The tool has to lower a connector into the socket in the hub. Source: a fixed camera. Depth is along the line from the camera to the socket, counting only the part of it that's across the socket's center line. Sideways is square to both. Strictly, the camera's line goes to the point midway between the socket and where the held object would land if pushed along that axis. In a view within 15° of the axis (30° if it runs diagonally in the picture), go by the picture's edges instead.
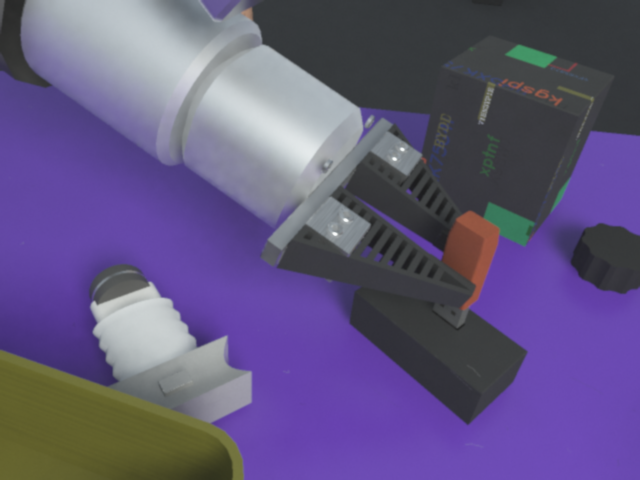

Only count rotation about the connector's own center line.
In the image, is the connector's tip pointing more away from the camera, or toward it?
away
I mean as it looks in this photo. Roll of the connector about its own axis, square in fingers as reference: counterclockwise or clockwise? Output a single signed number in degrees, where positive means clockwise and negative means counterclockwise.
20
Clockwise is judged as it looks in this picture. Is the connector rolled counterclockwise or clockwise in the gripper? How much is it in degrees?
20° clockwise
